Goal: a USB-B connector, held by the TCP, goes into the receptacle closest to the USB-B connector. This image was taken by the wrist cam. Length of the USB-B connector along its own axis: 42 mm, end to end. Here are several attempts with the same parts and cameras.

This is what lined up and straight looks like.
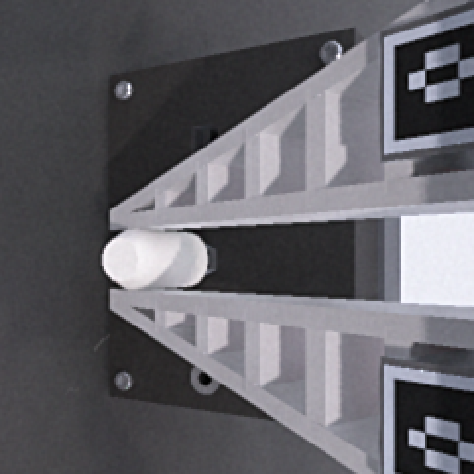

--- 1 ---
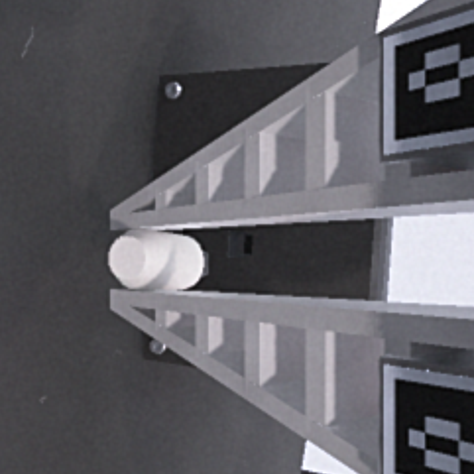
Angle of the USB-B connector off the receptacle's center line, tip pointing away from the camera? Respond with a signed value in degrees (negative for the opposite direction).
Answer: -1
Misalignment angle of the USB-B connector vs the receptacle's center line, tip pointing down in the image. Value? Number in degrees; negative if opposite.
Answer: 2
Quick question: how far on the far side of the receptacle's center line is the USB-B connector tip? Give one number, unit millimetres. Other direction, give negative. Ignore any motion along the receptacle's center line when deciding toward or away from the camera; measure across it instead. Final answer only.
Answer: 3.4
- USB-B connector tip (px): (196, 263)
